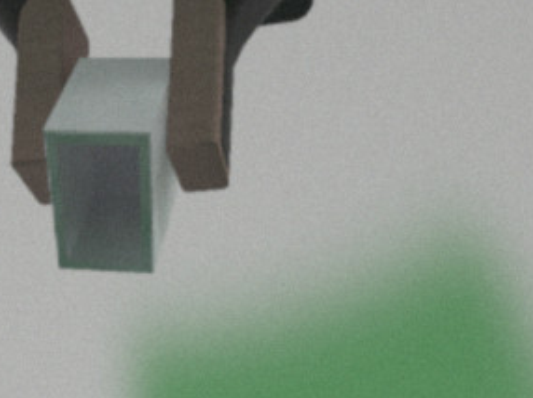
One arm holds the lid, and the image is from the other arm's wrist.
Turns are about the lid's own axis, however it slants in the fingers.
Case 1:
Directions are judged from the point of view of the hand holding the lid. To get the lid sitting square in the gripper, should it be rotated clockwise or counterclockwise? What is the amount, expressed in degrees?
7.2 degrees clockwise
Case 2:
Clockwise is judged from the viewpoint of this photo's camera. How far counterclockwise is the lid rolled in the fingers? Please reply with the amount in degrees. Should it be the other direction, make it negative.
-7.2
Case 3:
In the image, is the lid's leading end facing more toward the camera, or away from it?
toward
